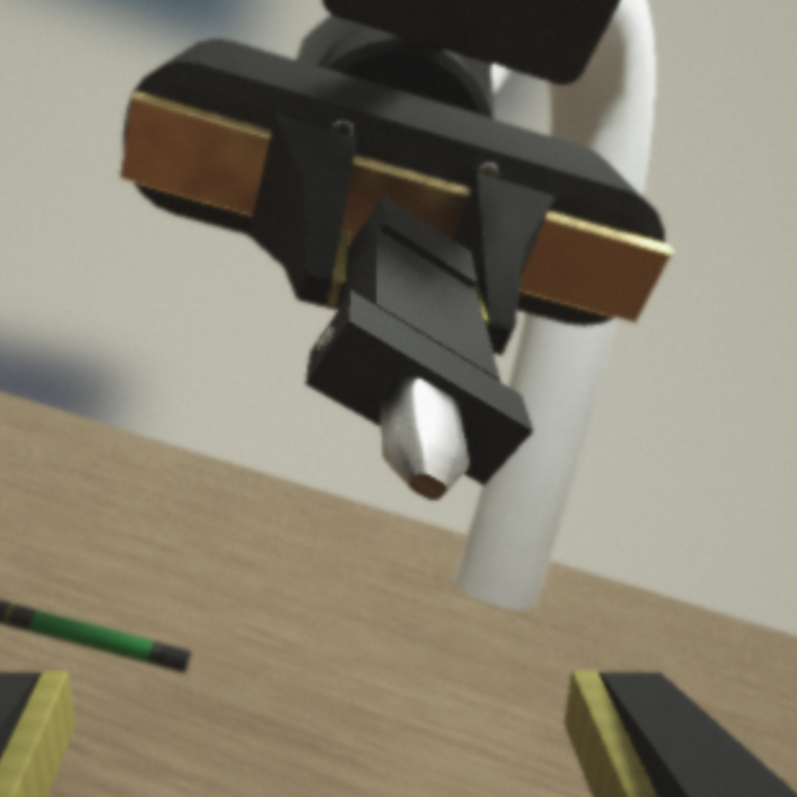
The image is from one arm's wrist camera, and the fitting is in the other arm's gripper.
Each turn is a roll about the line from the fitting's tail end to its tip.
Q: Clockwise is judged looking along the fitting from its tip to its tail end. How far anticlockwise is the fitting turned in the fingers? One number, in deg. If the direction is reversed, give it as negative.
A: -17
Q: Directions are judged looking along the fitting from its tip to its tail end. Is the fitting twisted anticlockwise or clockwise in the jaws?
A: clockwise
